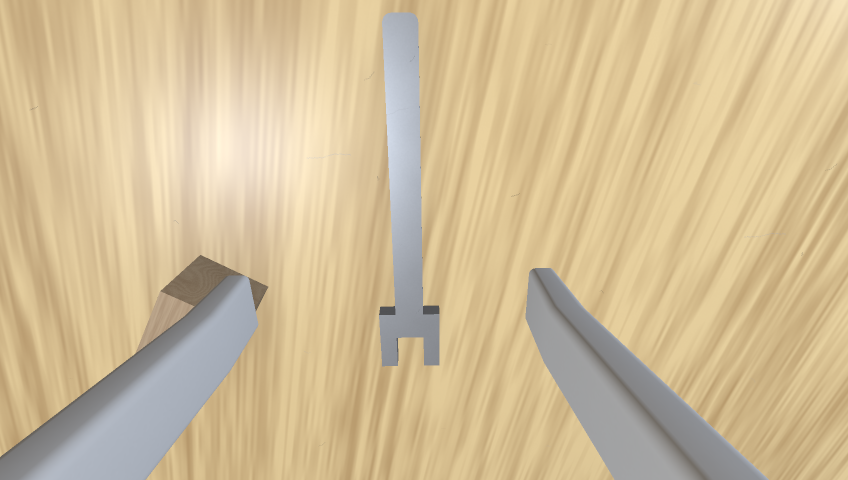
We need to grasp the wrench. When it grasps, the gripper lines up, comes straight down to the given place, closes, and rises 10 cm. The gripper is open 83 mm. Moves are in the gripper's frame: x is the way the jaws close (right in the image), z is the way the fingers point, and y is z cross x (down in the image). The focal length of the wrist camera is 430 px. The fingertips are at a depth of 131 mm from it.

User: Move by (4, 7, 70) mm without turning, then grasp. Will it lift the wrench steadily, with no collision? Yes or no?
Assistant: No

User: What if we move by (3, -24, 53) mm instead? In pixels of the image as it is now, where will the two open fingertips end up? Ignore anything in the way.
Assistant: (299, 178) and (509, 173)

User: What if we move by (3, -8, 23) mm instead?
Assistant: (281, 248) and (521, 242)

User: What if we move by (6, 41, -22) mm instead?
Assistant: (273, 463) and (555, 456)

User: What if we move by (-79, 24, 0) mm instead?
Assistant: (23, 372) and (278, 365)

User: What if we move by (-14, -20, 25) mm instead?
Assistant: (227, 215) and (473, 209)

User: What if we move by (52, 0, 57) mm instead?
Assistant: (424, 229) and (620, 224)

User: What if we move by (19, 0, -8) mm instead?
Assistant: (311, 315) and (600, 308)

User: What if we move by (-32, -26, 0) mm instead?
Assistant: (123, 224) and (420, 217)
